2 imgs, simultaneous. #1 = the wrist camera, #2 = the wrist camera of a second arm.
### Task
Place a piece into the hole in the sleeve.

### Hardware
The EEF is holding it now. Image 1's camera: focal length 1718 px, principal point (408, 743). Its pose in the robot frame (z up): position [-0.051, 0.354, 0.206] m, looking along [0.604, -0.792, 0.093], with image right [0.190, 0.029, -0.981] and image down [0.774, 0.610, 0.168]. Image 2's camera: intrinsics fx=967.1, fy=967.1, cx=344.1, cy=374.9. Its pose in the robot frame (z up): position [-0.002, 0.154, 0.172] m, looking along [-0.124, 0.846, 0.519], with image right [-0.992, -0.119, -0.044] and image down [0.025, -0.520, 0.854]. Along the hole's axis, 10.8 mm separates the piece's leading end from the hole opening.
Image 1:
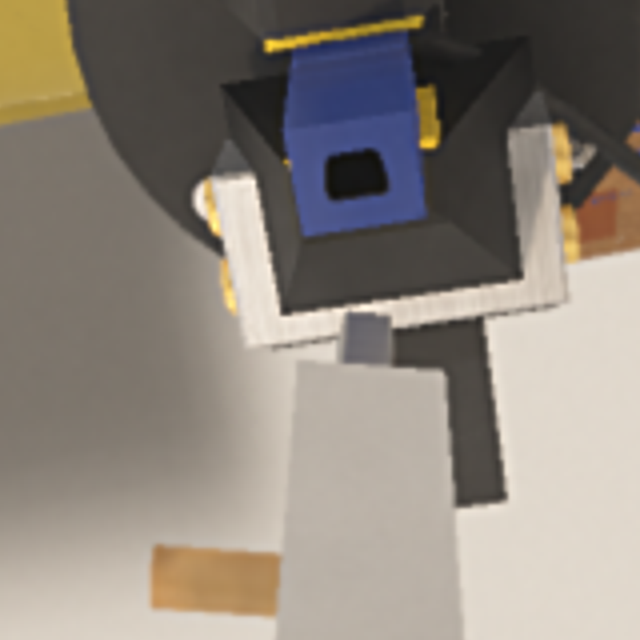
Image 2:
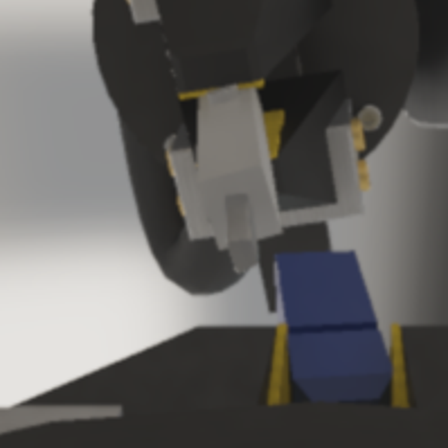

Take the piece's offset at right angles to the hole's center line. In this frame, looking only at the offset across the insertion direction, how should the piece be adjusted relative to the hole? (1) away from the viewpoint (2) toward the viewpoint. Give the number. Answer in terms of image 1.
2

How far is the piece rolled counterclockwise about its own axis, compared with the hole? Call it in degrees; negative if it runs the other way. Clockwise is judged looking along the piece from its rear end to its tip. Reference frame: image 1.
-14

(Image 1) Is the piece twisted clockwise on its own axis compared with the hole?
yes

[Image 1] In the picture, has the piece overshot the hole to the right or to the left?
It has overshot to the right.

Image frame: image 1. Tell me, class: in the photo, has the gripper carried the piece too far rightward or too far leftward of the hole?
It has carried it too far rightward.
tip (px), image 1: (366, 330)
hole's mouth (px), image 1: (355, 175)
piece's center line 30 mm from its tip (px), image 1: (365, 570)
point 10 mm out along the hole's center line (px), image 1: (354, 229)
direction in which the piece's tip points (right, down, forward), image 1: [-0.02, -0.61, 0.79]
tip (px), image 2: (243, 254)
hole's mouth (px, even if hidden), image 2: (315, 294)
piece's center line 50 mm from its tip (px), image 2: (233, 119)
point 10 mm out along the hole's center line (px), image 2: (306, 252)
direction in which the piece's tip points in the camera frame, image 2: [0.12, 0.51, -0.85]
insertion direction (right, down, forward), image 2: [0.12, 0.51, -0.85]
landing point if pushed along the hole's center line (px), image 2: (247, 300)
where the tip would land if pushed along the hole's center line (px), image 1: (366, 266)
